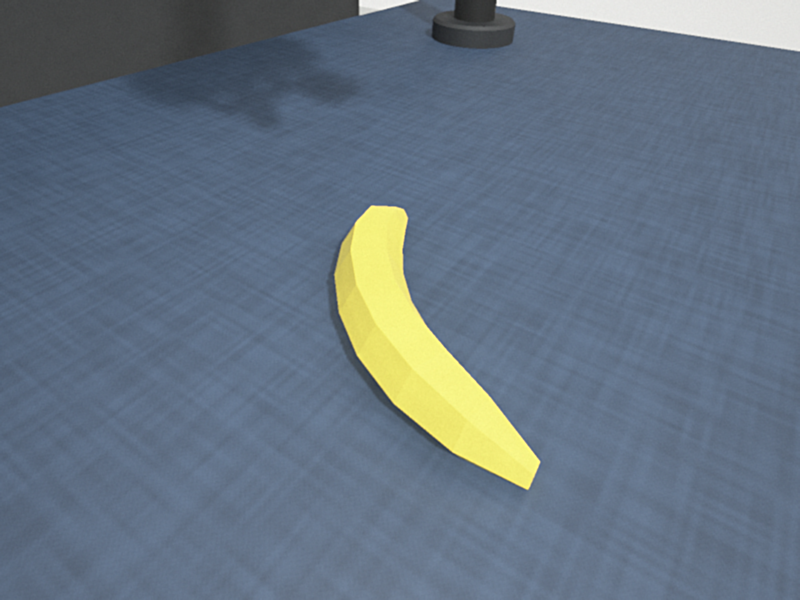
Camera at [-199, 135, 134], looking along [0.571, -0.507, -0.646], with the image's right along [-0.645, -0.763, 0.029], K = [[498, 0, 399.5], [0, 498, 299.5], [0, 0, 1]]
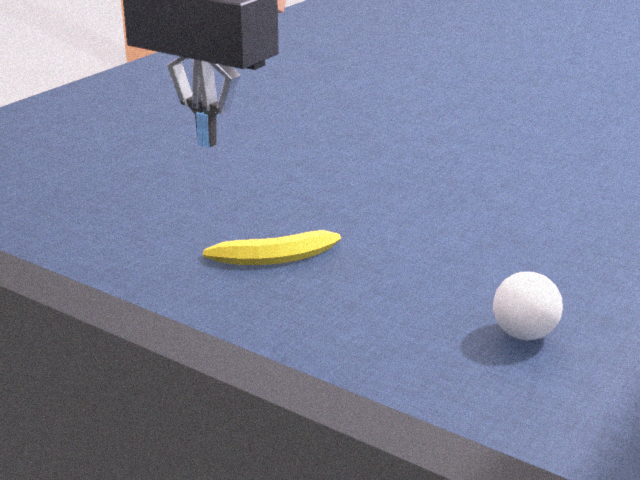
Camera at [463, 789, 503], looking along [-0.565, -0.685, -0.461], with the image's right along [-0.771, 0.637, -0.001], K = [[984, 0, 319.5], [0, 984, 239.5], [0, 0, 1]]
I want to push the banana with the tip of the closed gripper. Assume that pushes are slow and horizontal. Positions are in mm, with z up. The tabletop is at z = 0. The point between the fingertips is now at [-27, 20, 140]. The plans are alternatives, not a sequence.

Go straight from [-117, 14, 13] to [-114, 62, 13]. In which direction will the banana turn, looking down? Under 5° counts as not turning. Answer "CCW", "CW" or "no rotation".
CW

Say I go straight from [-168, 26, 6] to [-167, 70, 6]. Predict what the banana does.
It slides, and turns clockwise by about 15° (seen from above).

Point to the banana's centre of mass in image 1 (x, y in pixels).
[393, 305]
